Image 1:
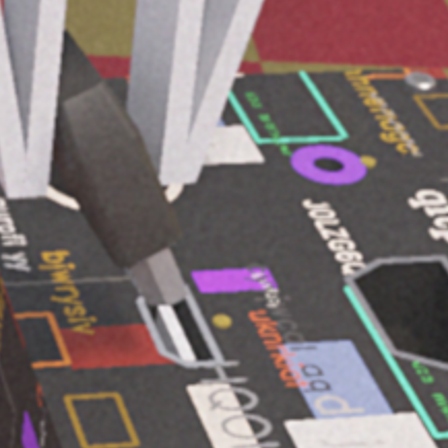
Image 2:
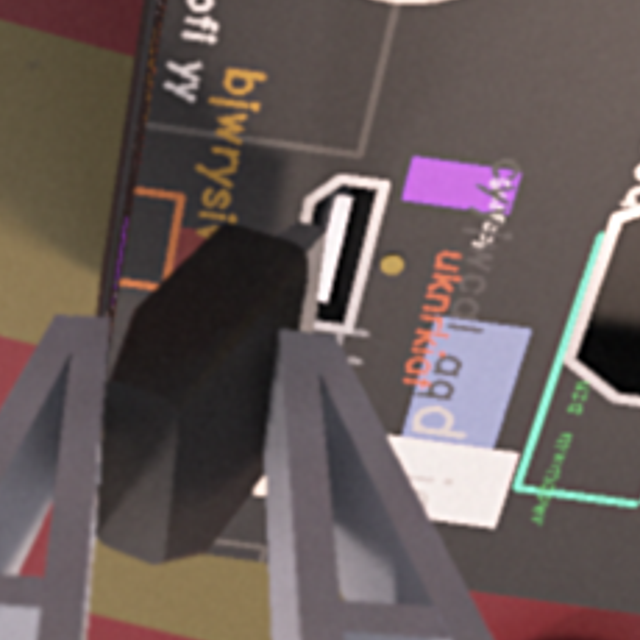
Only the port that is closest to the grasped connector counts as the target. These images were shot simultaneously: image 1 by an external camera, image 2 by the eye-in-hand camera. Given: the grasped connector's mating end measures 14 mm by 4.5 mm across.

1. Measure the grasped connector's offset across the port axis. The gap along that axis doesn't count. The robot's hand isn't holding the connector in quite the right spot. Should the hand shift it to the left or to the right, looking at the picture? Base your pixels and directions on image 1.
It should shift it to the right.

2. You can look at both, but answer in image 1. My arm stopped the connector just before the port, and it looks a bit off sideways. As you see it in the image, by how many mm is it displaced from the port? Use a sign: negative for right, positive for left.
+3.5 mm

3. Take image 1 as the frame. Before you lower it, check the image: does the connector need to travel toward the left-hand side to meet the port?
No

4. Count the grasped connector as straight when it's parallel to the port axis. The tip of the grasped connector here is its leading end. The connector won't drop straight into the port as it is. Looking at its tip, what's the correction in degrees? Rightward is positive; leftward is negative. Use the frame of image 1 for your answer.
-24°

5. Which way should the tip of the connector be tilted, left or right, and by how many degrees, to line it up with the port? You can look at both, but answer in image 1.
Left, 24 degrees

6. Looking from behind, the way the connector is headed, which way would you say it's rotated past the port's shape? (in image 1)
Counterclockwise.

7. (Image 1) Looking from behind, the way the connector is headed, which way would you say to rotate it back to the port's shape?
Clockwise.

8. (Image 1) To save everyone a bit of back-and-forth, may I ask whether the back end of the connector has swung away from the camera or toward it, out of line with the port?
Toward

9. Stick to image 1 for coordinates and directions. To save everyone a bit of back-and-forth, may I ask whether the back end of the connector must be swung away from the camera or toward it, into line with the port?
Away

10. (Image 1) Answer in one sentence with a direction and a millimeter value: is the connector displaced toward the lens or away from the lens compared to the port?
It is displaced 1.1 mm toward the lens.
